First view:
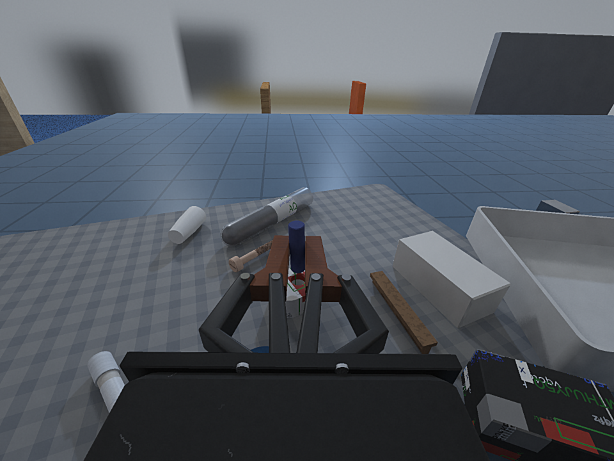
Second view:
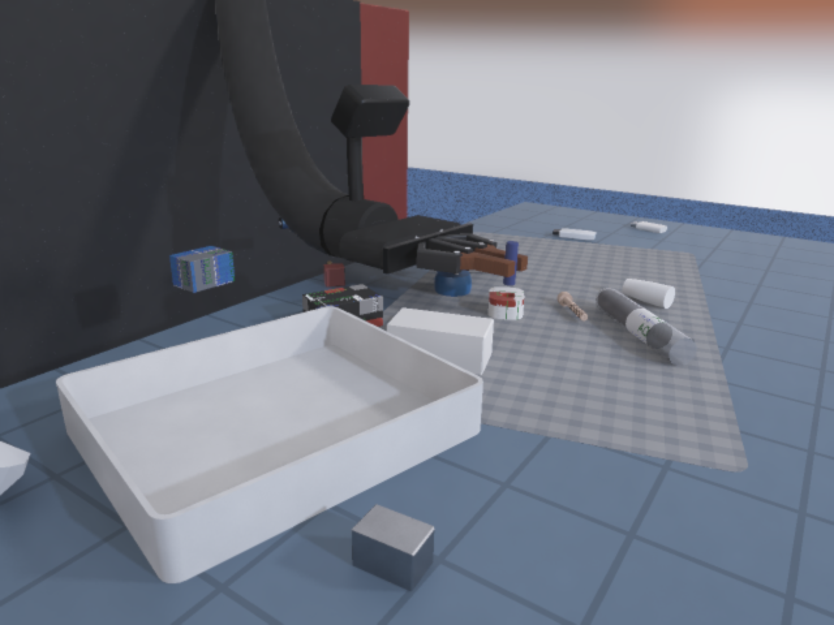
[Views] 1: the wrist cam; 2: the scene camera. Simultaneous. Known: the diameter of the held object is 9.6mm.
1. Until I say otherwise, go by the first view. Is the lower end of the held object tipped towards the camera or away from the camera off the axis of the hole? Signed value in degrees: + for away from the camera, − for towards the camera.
0.9
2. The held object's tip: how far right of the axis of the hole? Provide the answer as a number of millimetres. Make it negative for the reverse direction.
0.0
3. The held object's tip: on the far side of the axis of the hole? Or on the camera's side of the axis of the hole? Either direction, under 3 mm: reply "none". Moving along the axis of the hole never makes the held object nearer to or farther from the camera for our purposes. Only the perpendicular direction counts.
none
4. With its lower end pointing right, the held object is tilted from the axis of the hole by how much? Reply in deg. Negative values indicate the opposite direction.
2.1
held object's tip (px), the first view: [298, 268]
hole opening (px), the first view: [298, 278]
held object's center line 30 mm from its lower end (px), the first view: [296, 230]
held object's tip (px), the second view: [509, 284]
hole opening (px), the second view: [508, 294]
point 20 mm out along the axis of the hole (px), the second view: [510, 270]
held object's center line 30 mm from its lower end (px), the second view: [512, 247]
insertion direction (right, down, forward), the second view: [-0.02, 0.93, 0.36]
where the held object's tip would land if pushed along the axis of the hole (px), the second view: [508, 294]
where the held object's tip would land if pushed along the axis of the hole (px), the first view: [298, 279]
